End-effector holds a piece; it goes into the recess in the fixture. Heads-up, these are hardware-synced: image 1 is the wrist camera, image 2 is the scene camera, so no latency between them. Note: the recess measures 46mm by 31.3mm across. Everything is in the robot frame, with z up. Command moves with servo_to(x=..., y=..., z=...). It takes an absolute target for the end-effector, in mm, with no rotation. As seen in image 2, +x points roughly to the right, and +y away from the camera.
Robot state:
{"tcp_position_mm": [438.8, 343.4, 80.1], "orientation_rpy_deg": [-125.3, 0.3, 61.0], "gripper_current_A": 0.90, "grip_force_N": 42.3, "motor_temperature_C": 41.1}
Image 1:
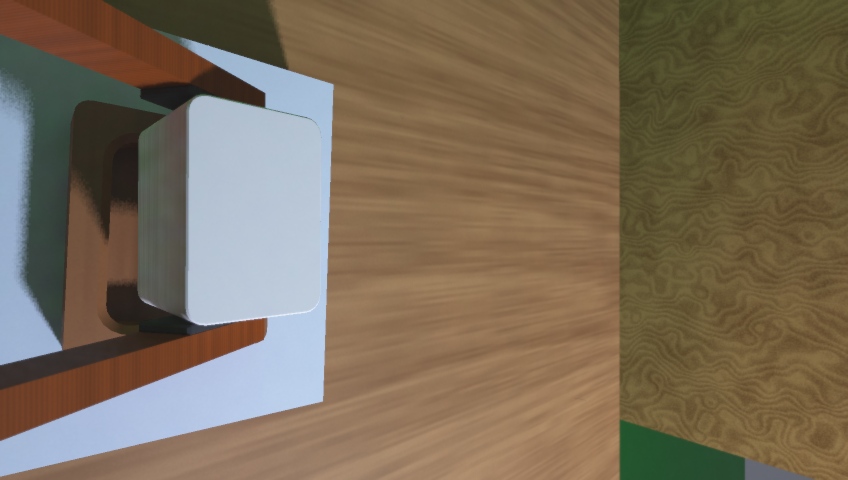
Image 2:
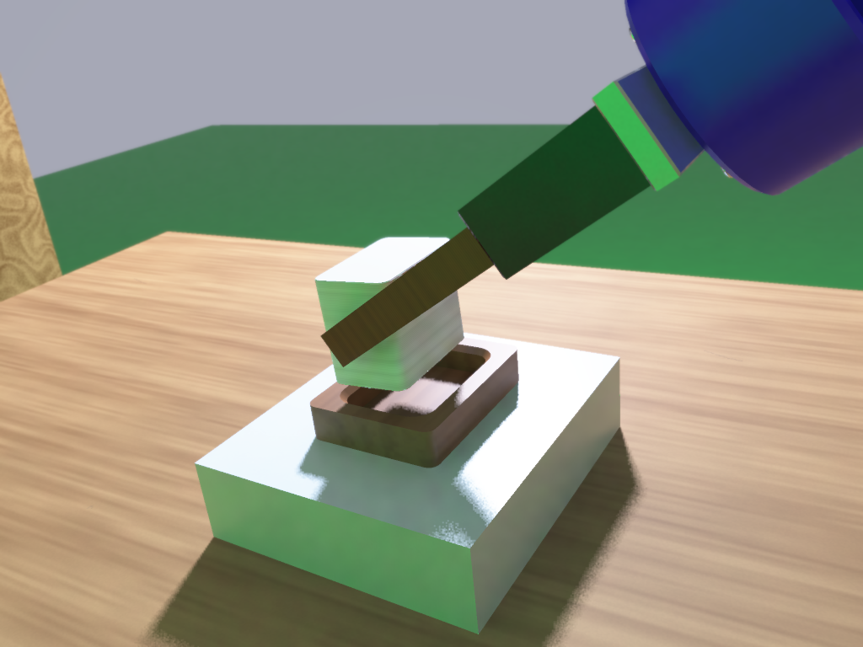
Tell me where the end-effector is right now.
[438.8, 343.4, 80.1]

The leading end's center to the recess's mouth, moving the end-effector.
servo_to(x=442.9, y=346.2, z=72.6)
